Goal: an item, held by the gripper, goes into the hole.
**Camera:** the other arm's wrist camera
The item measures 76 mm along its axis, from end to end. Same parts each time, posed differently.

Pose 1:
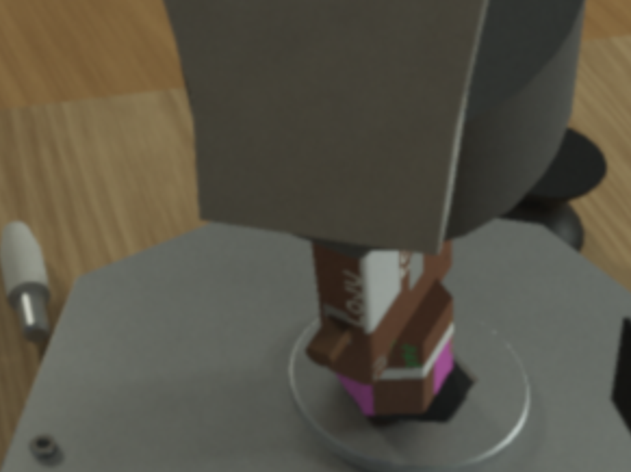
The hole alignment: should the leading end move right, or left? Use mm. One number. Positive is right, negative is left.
2.6
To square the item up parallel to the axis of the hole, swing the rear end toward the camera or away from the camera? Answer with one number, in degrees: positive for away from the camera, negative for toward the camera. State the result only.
13
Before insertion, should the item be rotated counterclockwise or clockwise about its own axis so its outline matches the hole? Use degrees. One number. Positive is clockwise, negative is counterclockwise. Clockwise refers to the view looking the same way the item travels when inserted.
0
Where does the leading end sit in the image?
(392,373)

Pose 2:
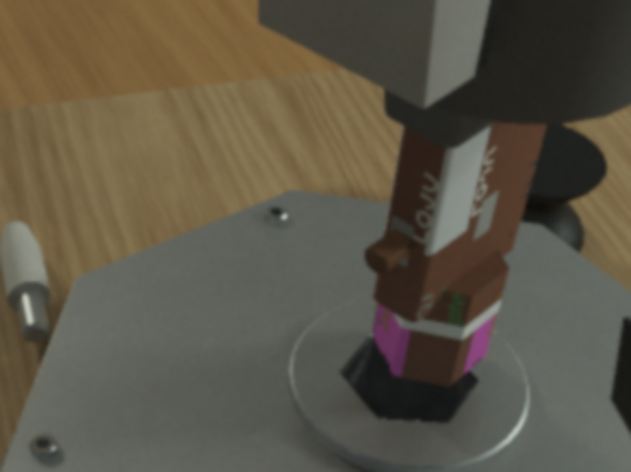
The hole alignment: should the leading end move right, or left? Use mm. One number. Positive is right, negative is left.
-1.9
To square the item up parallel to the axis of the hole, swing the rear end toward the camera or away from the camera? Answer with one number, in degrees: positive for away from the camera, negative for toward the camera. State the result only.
0
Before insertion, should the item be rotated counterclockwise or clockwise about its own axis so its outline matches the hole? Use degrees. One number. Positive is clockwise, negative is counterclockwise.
-12
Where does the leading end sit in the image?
(427,348)

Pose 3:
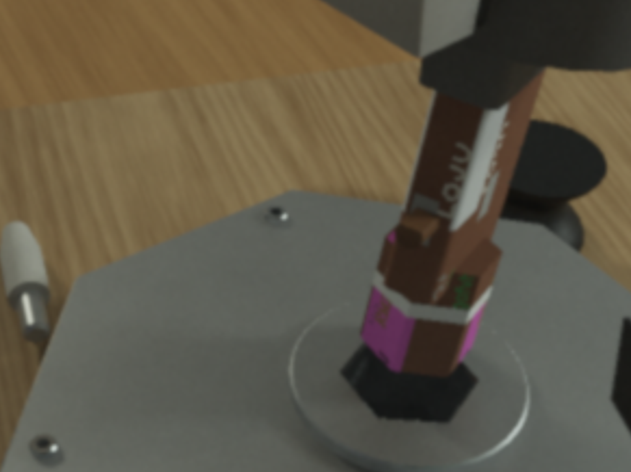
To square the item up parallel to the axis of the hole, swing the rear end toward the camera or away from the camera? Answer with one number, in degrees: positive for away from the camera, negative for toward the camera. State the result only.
-9
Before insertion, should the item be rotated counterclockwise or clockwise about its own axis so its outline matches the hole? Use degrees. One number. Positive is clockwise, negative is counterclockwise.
1
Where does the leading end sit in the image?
(414,345)

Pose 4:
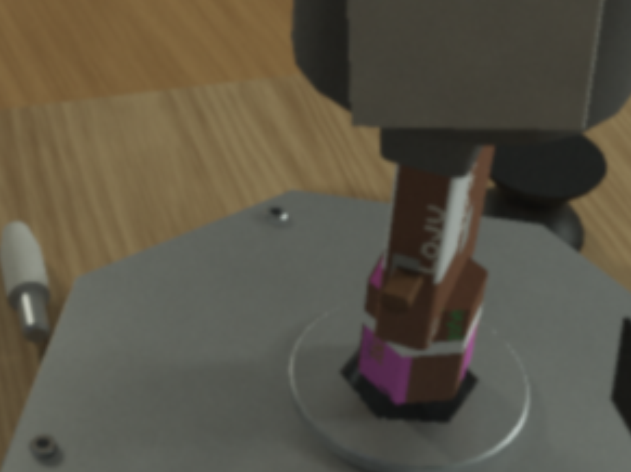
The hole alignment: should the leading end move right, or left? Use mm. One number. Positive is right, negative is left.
-0.3
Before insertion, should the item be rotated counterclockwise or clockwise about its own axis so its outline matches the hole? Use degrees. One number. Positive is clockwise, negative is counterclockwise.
9
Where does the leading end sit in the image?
(413,367)

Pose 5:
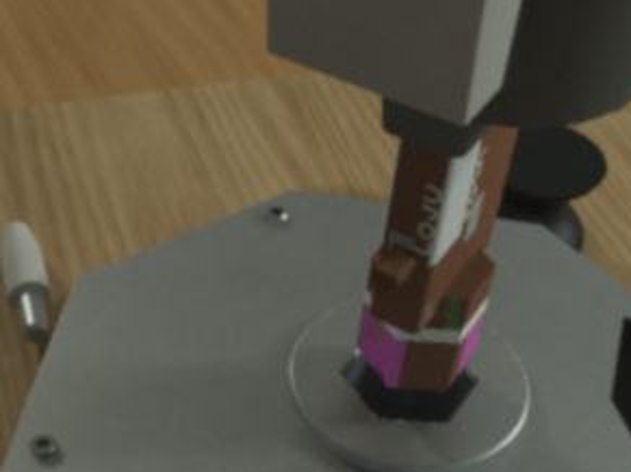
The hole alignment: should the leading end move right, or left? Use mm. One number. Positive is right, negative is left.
0.0
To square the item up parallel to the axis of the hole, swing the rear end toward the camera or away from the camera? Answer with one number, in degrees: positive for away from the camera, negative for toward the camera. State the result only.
0
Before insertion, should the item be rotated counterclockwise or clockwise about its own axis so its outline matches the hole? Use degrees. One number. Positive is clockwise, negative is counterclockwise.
0
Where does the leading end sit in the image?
(413,354)

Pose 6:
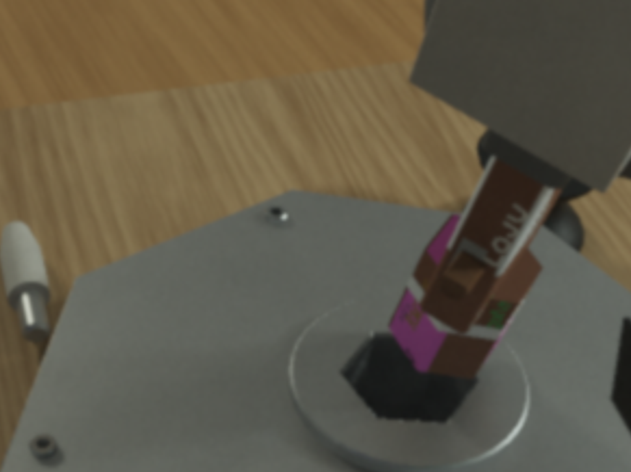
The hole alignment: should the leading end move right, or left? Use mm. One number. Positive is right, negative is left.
-3.6
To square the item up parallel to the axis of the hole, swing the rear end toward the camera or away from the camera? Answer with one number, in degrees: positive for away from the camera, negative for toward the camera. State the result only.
5
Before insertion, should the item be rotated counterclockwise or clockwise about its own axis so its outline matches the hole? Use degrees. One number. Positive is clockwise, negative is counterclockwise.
1
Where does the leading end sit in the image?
(441,337)

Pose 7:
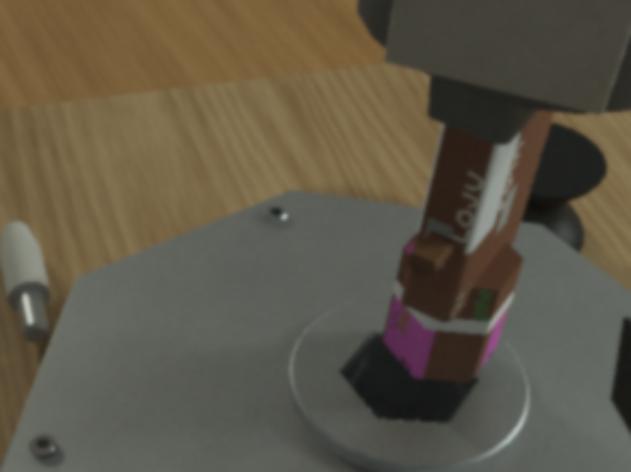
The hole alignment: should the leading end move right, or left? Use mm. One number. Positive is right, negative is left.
-3.4
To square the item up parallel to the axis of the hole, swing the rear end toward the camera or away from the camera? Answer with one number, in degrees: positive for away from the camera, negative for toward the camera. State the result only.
-2
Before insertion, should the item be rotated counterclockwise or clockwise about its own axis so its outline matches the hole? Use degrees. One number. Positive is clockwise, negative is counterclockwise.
0
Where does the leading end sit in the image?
(437,347)
